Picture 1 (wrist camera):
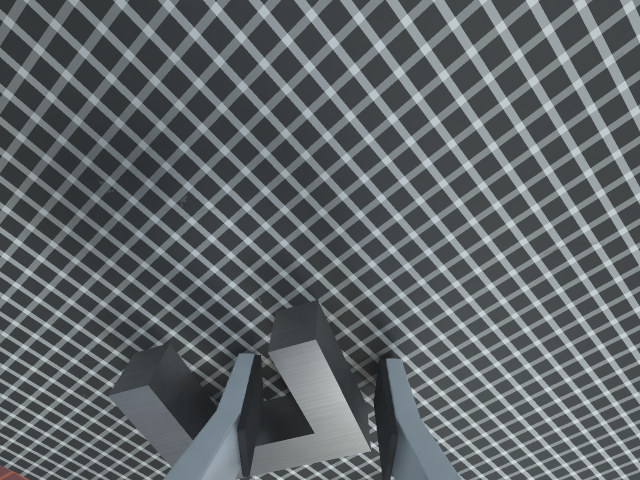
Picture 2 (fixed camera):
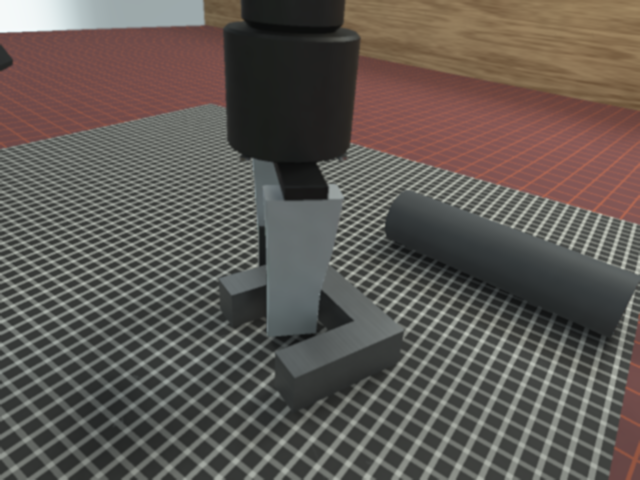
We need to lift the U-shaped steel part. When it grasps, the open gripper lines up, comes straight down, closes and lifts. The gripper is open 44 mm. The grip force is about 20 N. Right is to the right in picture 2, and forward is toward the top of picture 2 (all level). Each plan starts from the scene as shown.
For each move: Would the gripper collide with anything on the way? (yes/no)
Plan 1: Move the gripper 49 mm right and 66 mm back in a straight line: yes
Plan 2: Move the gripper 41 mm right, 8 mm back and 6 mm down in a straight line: yes
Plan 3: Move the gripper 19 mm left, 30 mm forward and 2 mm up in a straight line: yes
